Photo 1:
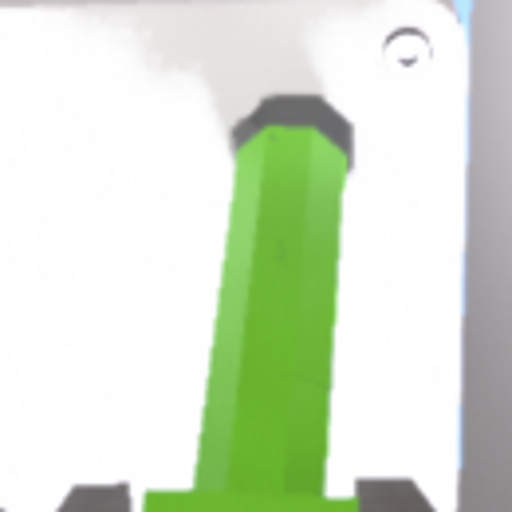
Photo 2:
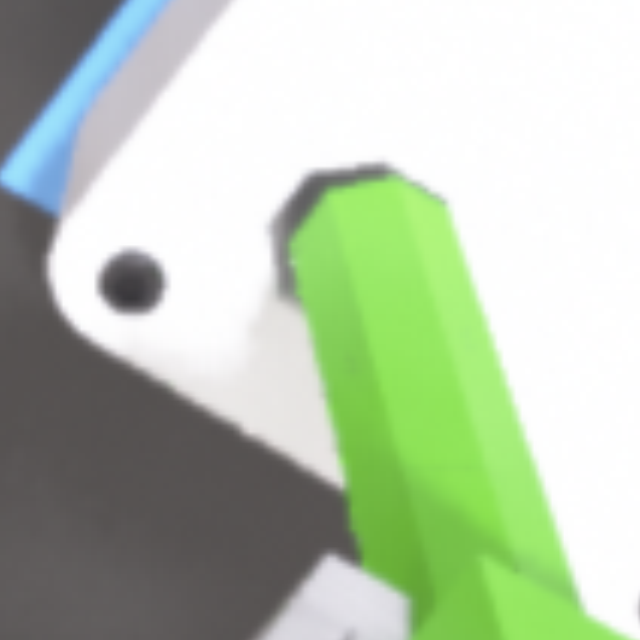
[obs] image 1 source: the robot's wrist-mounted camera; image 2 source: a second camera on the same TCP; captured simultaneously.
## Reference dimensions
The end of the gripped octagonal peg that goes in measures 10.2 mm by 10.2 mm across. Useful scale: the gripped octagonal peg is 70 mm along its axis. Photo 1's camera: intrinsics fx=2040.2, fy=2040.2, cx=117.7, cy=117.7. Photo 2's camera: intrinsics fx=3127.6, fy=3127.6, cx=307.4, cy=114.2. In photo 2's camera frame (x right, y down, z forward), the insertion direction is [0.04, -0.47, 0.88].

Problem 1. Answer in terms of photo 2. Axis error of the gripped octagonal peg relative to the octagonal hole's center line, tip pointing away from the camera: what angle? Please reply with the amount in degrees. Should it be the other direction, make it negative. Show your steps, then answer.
If it were straight, the gripped octagonal peg would be seen about 31° from end-on
It's seen about 29° from end-on
Its rear end leans 31 - 29 = 2° toward the camera, so its tip points away from the camera
Answer: +2
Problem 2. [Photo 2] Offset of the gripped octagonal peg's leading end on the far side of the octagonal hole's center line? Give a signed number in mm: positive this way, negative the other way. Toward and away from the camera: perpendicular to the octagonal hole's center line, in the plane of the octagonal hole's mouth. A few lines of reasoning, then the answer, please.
Photo 2: tip at (376, 256), octagonal hole at (361, 248)
Photo 1: tip at (290, 171), octagonal hole at (294, 150)
Let g be the gap along the axis, d the offset away from photo 2's camera, and s the offset to the right in photo 2
s ≈ 1.0 mm
In photo 2 it looks 0.4 mm out along the axis: 0.51 g + 0.86 d = 0.4
In photo 1 it looks 1.9 mm out along the axis: 0.48 g - 0.76 d + 0.44 s = 1.9
Solving: g = 1.9 mm, d = -0.7 mm
Answer: -0.7
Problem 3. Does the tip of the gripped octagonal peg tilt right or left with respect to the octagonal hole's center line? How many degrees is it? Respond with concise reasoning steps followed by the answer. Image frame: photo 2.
Tip at (376, 256)
30 mm back along its center line: (451, 521)
If it were straight, that would be at (367, 542)
The difference has a component of 83.3 px right
At about 18.84 px/mm, that's 83.3 / 18.84 = 4.4 mm
Its rear end leans asin(4.4 / 30) = 8° that way, so its tip points left
Answer: 8 degrees left
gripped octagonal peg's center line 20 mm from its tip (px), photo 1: (277, 310)
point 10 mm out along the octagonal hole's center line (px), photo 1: (299, 204)
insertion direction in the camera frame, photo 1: [0.04, -0.47, 0.88]
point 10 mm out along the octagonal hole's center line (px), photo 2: (357, 333)
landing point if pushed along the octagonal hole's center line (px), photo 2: (376, 239)
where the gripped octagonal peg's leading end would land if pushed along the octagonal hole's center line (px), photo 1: (290, 161)
